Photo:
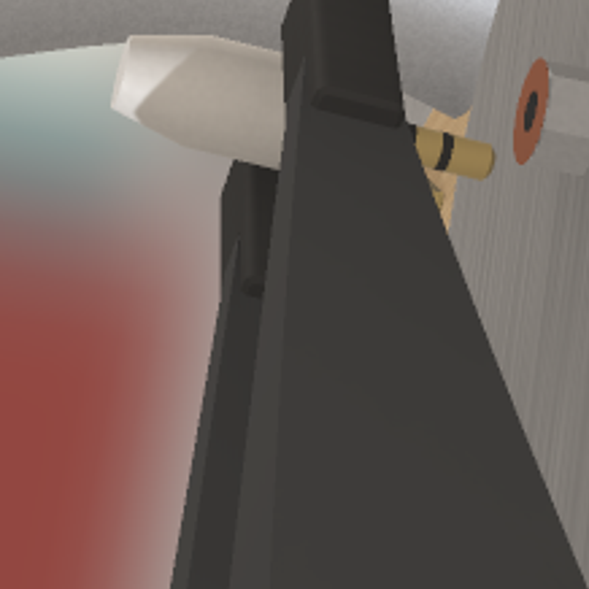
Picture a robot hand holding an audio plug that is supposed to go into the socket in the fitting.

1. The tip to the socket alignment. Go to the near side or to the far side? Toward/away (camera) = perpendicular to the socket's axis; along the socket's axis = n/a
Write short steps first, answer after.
Tip at [490, 163], socket at [530, 111]
Gap along the axis ≈ 1.7 mm
Pushed straight in, it lands at [508, 167]
Its miss has a component of 11.1 px to the far side
Scale that way ≈ 2.88 px/mm
Offset = 11.1 / 2.88 = 3.9 mm
Answer: near side
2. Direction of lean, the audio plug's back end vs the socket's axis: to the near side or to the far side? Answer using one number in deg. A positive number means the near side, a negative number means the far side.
3
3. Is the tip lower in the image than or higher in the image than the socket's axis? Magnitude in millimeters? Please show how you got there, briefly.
Tip at [490, 163], socket at [530, 111]
Gap along the axis ≈ 1.7 mm
Pushed straight in, it lands at [508, 167]
Its miss has a component of 59.0 px toward the bottom of the picture
Scale that way ≈ 11.13 px/mm
Offset = 59.0 / 11.13 = 5.3 mm
Answer: lower, 5.3 mm
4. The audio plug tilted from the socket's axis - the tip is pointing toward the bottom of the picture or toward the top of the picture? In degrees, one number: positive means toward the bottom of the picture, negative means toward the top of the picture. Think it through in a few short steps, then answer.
Tip at [490, 163]
30 mm back along its center line: [171, 84]
If it were straight, that would be at [166, 100]
The difference has a component of 16.7 px toward the top of the picture
At about 11.26 px/mm, that's 16.7 / 11.26 = 1.5 mm
Its back end leans asin(1.5 / 30) = 3° that way, so its tip points toward the bottom of the picture
Answer: 3
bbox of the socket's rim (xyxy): [524, 90, 538, 132]
